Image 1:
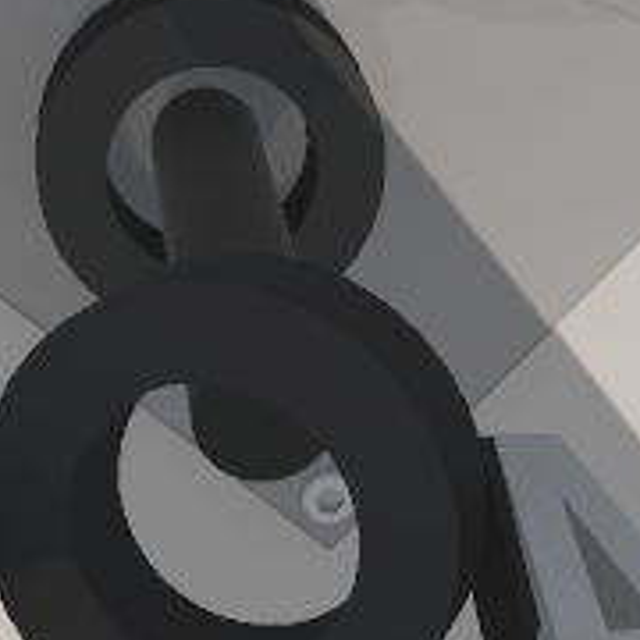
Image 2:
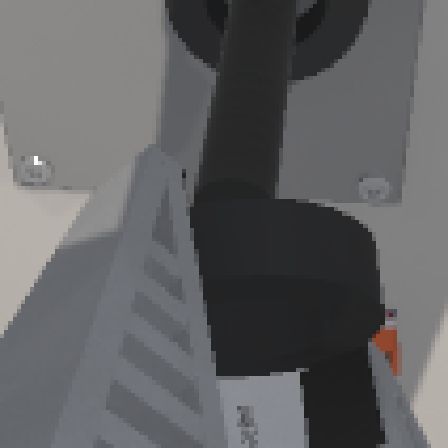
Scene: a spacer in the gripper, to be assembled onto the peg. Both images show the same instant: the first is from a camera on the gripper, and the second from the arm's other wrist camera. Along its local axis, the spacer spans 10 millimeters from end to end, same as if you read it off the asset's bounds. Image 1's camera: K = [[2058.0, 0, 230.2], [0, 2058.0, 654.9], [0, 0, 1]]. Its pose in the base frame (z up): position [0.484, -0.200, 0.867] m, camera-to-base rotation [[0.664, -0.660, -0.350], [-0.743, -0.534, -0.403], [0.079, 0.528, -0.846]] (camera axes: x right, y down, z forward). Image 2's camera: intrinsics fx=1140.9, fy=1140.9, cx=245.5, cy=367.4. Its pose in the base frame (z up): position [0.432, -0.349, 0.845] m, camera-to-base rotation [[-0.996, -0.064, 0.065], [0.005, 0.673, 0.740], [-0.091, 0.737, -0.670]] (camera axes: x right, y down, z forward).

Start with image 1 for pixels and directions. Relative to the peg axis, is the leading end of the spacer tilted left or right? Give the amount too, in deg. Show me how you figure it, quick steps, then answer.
Leading end at (254, 489)
10 mm back along its center line: (208, 535)
If it were straight, that would be at (267, 559)
The difference has a component of 53.6 px left
At about 15.19 px/mm, that's 53.6 / 15.19 = 3.5 mm
Its back end leans asin(3.5 / 10) = 20° that way, so its leading end points right
Answer: Right, 20 deg
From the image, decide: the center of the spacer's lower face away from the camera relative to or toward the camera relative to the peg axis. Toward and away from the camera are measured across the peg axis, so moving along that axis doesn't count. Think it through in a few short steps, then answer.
Image 1: leading end at (254, 489), peg at (264, 416)
Image 2: leading end at (242, 260), peg at (232, 211)
Let g be the gap along the axis, d the offset away from image 1's camera, and s the offset to the right in image 1
s ≈ -1.8 mm
In image 1 it looks 4.8 mm out along the axis: 0.44 g + 0.9 d + 0.01 s = 4.8
In image 2 it looks 5.8 mm out along the axis: 0.65 g - 0.66 d - 0.38 s = 5.8
Solving: g = 8.9 mm, d = 1.0 mm
Answer: Away
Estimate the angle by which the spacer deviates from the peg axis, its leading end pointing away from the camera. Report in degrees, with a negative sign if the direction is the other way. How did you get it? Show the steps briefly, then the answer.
Leading end at (254, 489)
10 mm back along its center line: (208, 535)
If it were straight, that would be at (267, 559)
The difference has a component of 28.7 px toward the camera
At about 13.26 px/mm, that's 28.7 / 13.26 = 2.2 mm
Its back end leans asin(2.2 / 10) = 13° that way, so its leading end points away from the camera
Answer: +13
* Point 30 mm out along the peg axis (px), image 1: (310, 627)
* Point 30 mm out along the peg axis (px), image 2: (206, 383)
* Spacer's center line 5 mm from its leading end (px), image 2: (244, 297)
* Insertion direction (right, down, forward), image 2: [0.09, -0.74, 0.67]
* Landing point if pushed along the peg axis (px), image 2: (248, 214)
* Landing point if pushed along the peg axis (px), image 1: (243, 433)
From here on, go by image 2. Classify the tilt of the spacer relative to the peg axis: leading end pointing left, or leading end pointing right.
Left
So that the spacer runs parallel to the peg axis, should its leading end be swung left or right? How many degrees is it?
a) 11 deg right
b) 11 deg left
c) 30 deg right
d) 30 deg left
a
